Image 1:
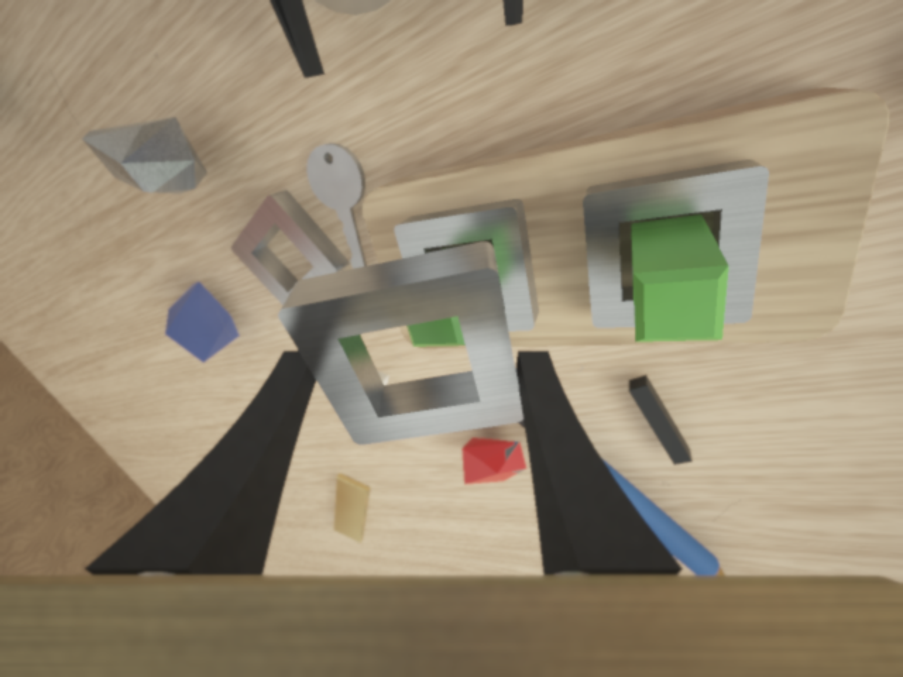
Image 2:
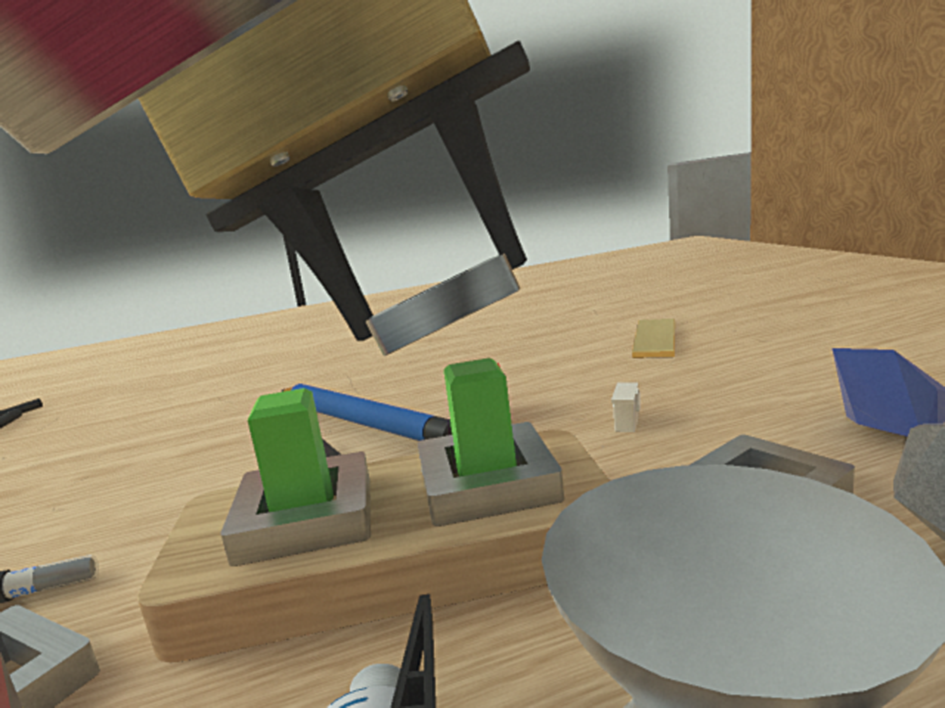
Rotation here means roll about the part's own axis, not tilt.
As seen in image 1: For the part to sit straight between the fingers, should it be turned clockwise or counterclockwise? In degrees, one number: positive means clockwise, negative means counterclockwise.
13
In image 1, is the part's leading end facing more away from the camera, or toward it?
away
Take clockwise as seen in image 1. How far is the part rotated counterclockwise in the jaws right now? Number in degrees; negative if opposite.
13
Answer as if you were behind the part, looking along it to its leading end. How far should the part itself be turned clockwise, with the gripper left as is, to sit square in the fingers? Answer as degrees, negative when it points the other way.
13
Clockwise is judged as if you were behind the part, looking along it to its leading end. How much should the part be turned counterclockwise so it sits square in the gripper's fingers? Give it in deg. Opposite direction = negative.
-13
